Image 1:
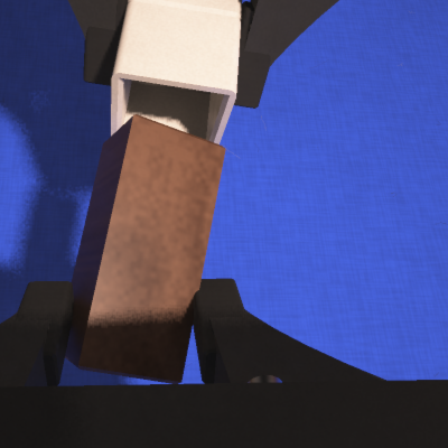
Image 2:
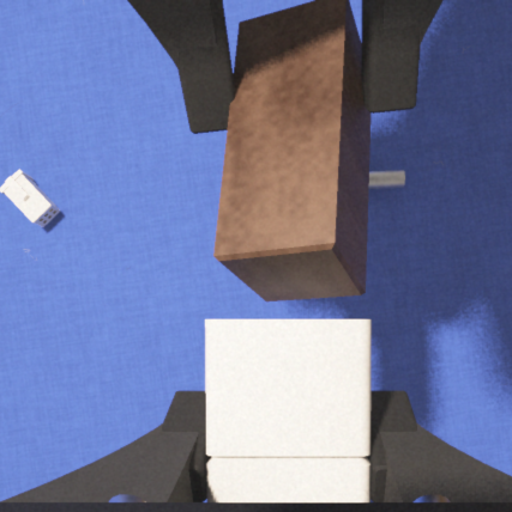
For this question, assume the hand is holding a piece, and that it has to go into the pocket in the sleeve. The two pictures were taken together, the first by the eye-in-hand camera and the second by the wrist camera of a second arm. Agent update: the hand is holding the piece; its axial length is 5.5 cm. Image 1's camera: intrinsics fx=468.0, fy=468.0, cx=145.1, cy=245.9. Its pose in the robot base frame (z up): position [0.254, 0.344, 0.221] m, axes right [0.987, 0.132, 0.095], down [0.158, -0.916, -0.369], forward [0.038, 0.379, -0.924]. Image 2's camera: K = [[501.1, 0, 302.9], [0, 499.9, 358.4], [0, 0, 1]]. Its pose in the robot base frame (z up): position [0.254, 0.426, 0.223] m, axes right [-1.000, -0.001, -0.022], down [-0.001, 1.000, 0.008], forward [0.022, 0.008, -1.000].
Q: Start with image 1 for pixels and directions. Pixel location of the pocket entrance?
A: (167, 123)

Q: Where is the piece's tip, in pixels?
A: (161, 143)

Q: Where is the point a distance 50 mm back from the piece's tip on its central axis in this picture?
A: (118, 346)

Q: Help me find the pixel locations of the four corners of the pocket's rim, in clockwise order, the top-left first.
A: (123, 81), (224, 97), (204, 157), (120, 144)

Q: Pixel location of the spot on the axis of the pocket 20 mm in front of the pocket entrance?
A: (158, 189)

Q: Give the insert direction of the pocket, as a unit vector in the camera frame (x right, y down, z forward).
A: [0.13, -0.90, 0.42]

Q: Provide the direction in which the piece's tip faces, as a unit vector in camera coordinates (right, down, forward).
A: [0.20, -0.97, 0.14]

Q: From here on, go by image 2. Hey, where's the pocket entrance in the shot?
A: (290, 321)

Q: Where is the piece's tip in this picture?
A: (294, 279)

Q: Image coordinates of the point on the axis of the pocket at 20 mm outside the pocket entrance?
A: (290, 221)

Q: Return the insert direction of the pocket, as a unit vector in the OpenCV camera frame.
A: [0.00, 1.00, 0.05]

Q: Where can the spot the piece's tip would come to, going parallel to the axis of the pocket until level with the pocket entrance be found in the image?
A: (294, 321)

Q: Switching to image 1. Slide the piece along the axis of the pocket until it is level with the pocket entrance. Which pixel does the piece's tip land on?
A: (165, 116)

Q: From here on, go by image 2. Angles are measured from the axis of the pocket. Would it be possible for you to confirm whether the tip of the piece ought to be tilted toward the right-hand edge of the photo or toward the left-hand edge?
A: It ought to be tilted toward the right-hand edge.

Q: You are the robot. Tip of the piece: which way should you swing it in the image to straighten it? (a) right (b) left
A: a

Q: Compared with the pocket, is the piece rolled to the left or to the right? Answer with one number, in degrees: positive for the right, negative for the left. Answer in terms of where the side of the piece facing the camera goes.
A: -20

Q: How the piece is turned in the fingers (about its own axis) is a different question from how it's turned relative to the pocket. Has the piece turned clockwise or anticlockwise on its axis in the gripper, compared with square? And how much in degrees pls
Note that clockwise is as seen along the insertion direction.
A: clockwise, 22 degrees

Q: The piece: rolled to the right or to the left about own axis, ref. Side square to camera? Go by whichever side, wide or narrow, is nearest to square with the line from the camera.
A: left

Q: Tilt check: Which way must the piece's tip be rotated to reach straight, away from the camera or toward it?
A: The tip must be rotated 16° away from the camera.

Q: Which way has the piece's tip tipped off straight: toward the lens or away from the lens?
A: Toward the lens, by 16°.
